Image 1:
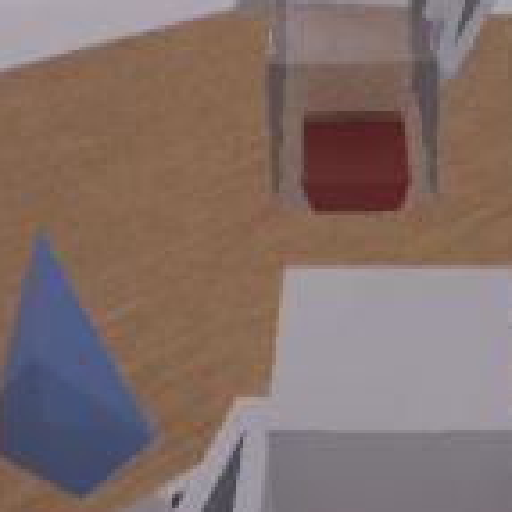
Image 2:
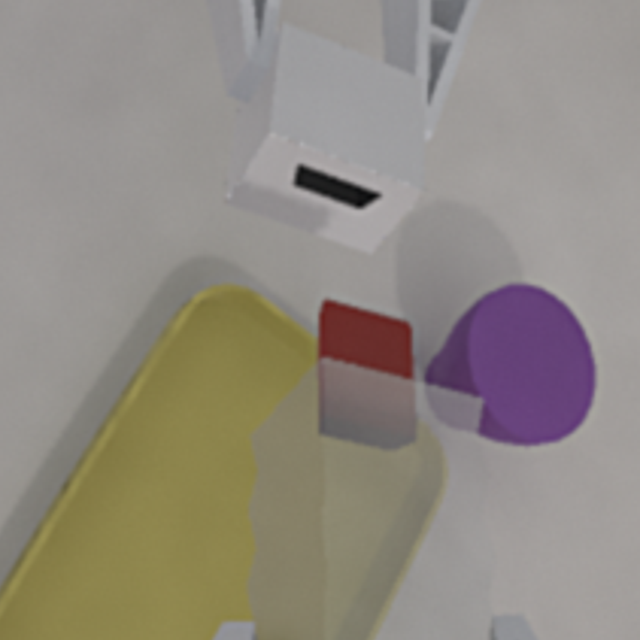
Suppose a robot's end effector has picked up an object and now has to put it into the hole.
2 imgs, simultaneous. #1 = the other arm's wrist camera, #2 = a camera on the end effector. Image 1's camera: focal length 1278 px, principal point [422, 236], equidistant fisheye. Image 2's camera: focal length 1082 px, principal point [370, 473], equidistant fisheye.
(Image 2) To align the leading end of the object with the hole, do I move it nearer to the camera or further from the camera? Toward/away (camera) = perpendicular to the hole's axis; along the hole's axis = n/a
Nearer
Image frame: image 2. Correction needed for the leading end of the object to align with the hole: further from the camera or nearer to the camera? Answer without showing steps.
Nearer
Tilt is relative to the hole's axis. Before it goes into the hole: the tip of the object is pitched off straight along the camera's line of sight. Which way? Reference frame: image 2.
Toward the lens
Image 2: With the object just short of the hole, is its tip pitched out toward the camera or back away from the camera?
Out toward the camera
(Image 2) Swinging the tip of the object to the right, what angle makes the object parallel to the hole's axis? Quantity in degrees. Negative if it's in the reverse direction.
3
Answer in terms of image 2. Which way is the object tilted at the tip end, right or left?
Left
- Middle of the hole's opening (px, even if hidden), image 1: [396, 309]
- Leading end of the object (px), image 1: [356, 198]
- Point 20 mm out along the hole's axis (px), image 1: [396, 221]
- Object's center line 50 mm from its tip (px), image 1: [349, 46]
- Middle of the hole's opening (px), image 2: [334, 188]
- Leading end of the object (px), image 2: [361, 318]
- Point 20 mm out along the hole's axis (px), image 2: [329, 279]
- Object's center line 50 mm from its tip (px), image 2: [368, 619]
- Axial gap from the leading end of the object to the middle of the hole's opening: 26 mm
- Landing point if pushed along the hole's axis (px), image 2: [364, 199]
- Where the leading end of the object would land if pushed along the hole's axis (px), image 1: [351, 308]
